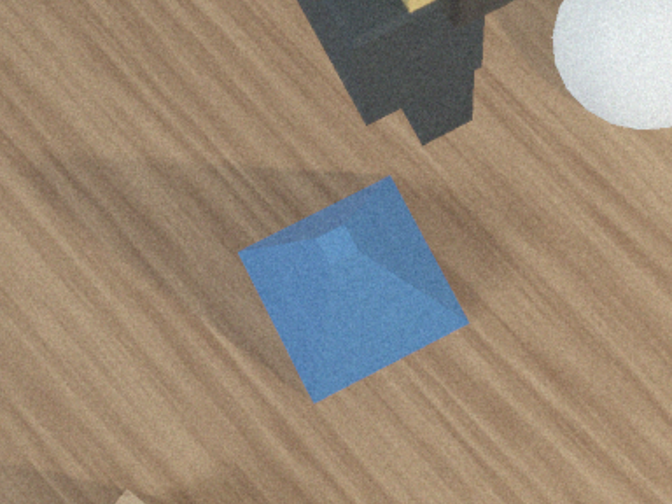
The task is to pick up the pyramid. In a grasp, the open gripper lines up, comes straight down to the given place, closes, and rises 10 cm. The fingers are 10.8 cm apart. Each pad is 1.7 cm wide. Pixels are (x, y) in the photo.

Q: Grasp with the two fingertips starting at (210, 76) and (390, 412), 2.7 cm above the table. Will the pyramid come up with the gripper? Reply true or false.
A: true
